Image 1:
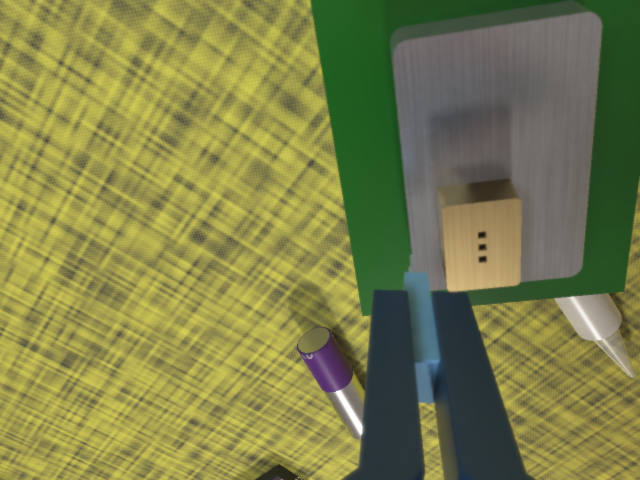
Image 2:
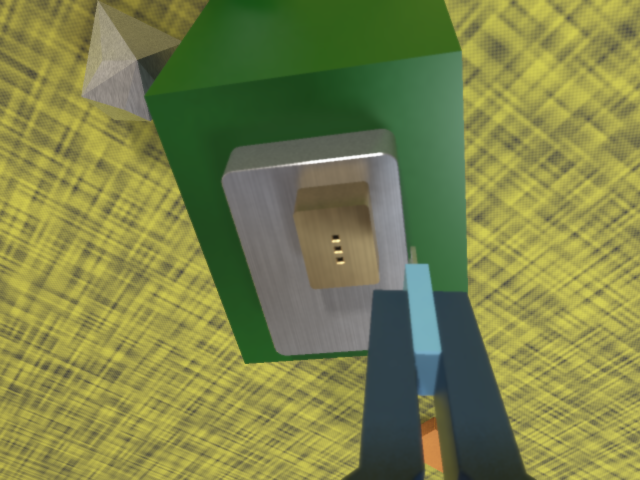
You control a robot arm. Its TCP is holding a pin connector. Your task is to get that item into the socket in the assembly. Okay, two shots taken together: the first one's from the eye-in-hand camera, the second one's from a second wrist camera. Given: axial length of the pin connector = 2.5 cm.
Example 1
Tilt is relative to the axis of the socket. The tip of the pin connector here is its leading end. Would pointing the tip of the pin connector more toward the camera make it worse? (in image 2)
No
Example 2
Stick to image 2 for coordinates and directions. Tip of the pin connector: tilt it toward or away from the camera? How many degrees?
Toward, 2.9°
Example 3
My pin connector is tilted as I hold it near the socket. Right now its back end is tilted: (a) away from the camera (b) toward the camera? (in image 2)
b
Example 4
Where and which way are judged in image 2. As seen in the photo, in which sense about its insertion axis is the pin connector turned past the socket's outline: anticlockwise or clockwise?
clockwise
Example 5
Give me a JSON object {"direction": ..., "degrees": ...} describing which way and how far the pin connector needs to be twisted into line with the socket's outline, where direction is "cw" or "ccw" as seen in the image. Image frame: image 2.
{"direction": "ccw", "degrees": 8.8}
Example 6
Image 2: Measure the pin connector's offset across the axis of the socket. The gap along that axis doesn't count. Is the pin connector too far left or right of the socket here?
right
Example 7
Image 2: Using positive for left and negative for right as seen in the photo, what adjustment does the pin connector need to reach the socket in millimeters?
+12.6 mm
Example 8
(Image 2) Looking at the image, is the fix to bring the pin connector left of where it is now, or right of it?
The fix is to bring it left.
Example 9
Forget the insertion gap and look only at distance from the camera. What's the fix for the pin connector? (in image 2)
Move it away from the camera.
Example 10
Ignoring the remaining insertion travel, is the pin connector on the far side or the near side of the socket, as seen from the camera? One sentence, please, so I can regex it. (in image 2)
It is on the near side.
